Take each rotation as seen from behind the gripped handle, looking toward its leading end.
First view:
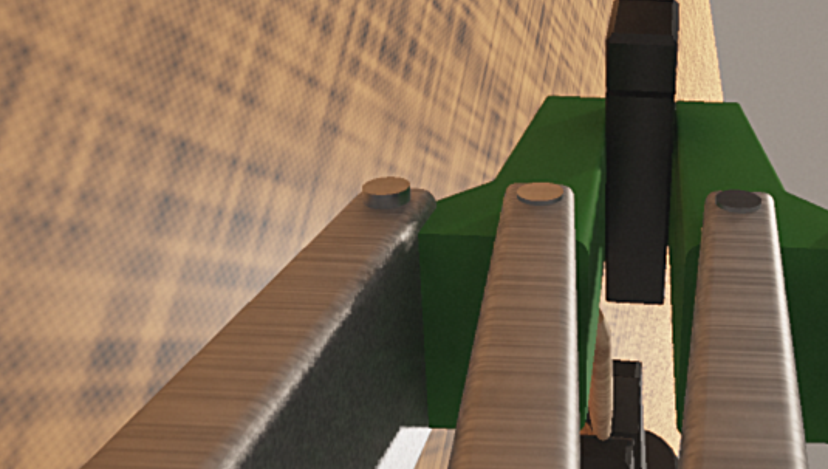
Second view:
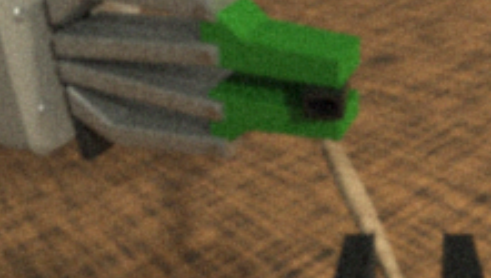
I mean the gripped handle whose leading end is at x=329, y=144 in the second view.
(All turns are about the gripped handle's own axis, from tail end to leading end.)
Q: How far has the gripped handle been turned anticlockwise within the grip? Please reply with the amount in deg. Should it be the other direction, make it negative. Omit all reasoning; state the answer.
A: -32
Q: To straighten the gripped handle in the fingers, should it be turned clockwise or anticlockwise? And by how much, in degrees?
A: Anticlockwise, 32°
